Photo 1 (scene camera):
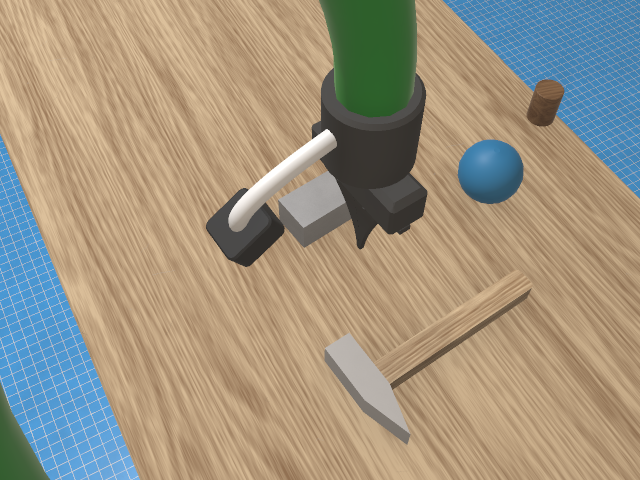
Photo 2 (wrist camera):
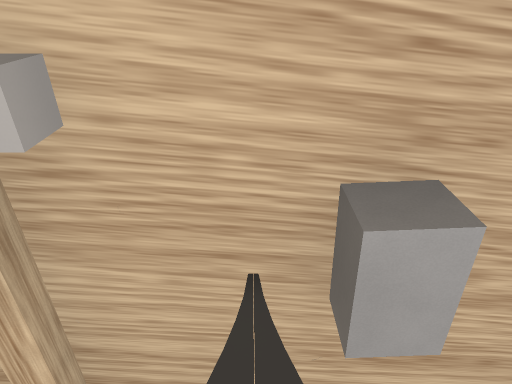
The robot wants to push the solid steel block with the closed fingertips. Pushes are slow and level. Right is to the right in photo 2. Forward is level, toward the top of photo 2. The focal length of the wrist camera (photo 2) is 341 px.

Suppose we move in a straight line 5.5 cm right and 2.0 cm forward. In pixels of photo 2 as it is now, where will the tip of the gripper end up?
[397, 235]

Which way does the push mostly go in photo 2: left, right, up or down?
right

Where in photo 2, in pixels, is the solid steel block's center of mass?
[391, 270]

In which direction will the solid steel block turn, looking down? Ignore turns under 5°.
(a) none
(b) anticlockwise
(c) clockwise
c
